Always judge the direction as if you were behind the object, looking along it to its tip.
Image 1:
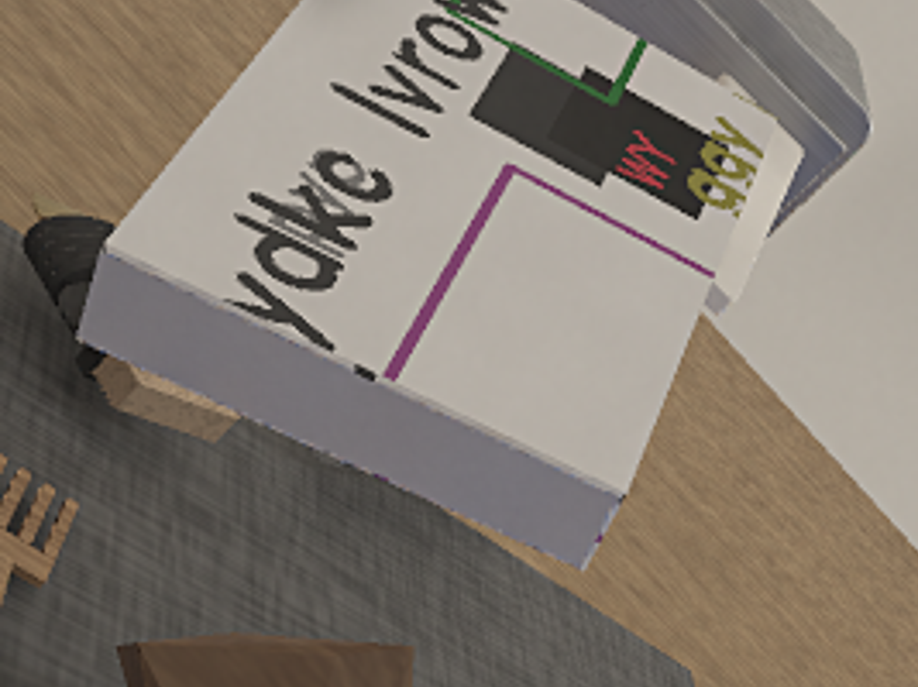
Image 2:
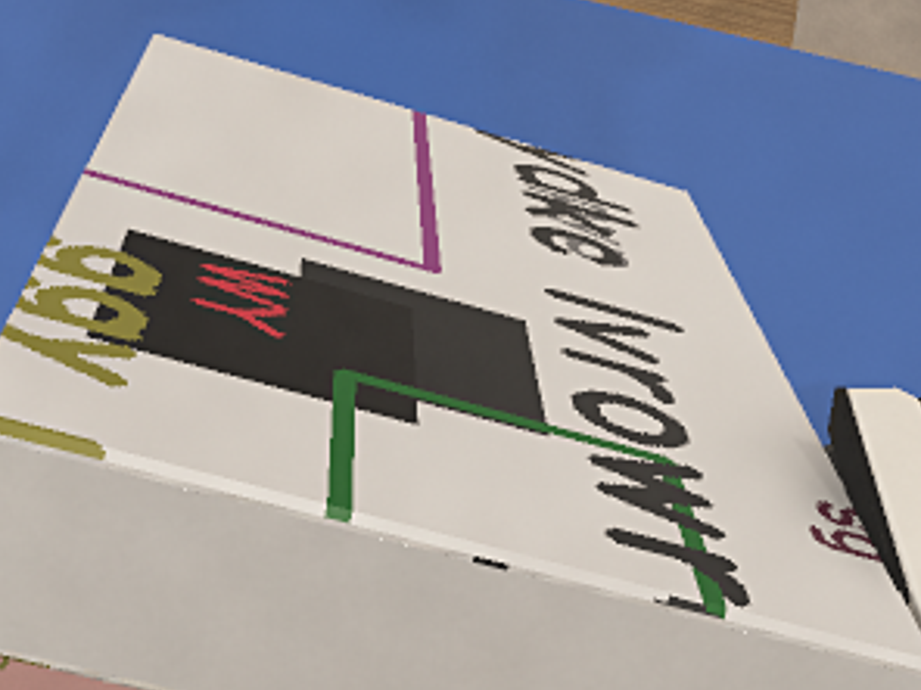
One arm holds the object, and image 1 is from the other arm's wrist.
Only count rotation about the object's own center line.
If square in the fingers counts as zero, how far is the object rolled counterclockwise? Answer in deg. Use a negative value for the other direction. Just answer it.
-18
